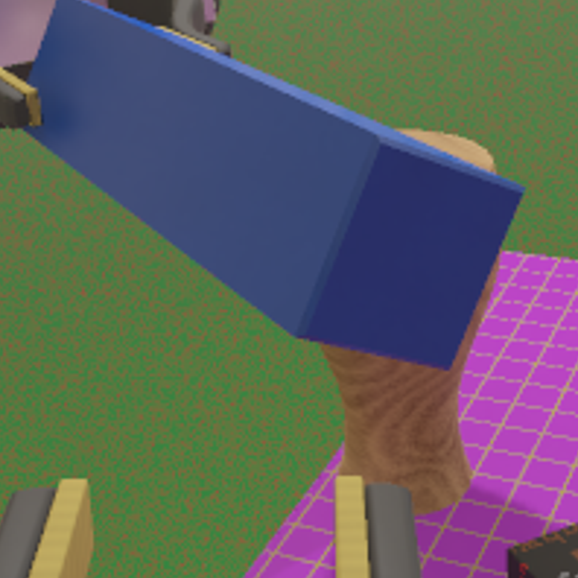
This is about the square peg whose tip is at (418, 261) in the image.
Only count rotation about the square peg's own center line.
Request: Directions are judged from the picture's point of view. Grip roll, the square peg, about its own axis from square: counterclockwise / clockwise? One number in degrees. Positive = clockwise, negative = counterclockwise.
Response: 30.3

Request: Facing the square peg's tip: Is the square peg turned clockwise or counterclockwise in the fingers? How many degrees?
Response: Clockwise, 30.3°
